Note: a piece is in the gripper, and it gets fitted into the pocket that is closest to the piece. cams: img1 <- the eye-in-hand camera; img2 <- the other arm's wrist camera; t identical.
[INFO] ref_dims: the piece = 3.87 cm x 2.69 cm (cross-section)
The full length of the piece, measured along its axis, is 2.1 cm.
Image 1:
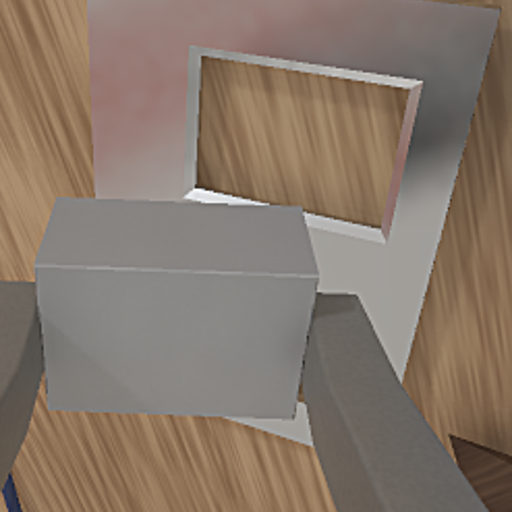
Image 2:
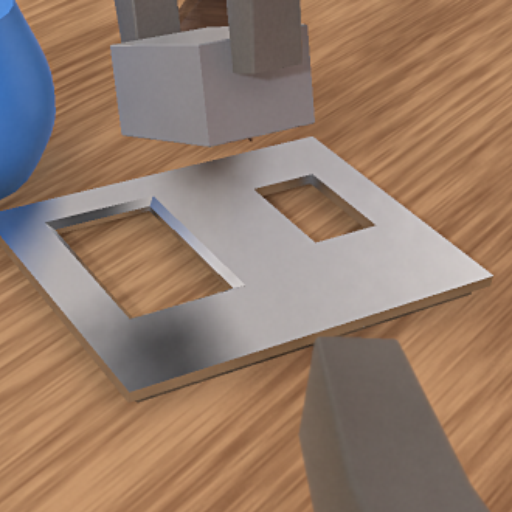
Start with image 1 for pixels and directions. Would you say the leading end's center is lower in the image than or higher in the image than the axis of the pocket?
lower
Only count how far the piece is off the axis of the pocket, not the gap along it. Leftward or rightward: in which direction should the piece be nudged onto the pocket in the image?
Rightward
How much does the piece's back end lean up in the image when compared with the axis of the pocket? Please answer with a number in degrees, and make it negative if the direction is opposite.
-1
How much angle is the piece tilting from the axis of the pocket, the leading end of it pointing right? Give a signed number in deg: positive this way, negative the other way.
-24
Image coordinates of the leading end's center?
(176,272)
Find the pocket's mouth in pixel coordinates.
(289,146)
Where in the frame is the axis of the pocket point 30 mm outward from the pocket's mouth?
(232,209)
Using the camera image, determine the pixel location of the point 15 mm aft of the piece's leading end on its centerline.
(174,325)
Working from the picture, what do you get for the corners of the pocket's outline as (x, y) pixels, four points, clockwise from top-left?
(197,57), (408,91), (378,232), (192,190)
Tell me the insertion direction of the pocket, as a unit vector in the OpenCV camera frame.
[0.42, -0.52, 0.75]
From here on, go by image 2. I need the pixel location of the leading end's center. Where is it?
(214,129)
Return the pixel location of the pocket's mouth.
(142,253)
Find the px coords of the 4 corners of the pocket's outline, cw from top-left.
(55,224), (150,201), (234,282), (133,312)
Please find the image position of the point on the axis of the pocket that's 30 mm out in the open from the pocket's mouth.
(152,144)
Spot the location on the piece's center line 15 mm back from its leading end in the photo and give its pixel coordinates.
(207,61)
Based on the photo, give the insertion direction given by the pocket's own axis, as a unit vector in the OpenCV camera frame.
[-0.05, 0.76, 0.65]
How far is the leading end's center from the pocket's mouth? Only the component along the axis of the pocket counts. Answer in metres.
0.0349 m
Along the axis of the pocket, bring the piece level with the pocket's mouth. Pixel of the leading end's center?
(197,258)
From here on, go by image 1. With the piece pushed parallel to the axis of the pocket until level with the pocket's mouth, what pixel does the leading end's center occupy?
(248,192)
